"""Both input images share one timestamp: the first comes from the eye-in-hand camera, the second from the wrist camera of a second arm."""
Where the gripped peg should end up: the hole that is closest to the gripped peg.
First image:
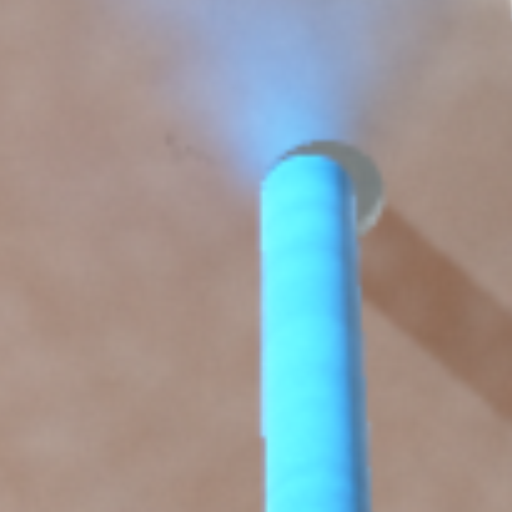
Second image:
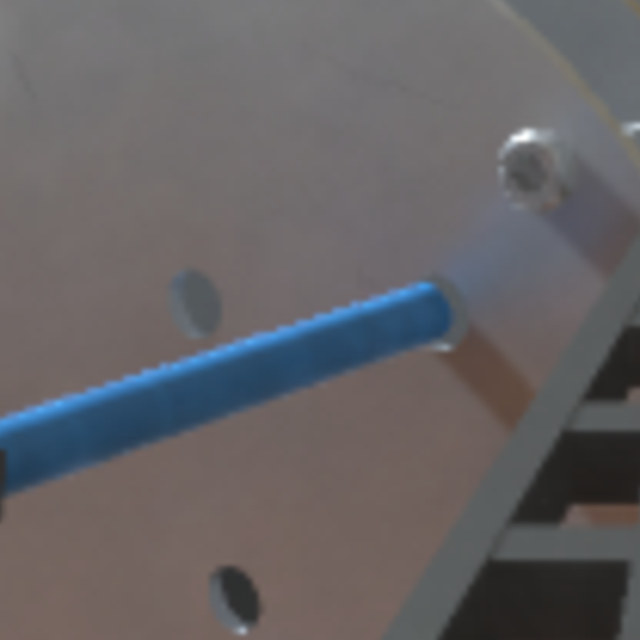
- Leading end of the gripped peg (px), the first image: [308, 196]
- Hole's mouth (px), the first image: [323, 195]
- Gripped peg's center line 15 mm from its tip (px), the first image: [313, 335]
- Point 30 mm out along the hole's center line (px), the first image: [337, 491]
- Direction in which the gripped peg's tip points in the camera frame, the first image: [0.00, -0.61, 0.79]
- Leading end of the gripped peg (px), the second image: [428, 312]
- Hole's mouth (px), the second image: [437, 312]
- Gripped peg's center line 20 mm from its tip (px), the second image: [265, 368]
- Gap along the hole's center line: 0.2 mm
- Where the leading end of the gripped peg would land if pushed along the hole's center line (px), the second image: [429, 312]
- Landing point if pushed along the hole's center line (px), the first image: [308, 195]

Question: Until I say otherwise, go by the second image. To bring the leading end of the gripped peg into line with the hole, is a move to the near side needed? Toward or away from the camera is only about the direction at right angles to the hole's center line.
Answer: Yes

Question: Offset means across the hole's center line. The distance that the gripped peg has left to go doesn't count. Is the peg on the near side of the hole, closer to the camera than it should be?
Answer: No

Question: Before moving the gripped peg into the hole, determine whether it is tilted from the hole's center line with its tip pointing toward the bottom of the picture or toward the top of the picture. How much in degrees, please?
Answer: 0°

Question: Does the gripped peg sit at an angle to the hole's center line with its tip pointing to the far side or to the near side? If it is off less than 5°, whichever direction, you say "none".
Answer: none
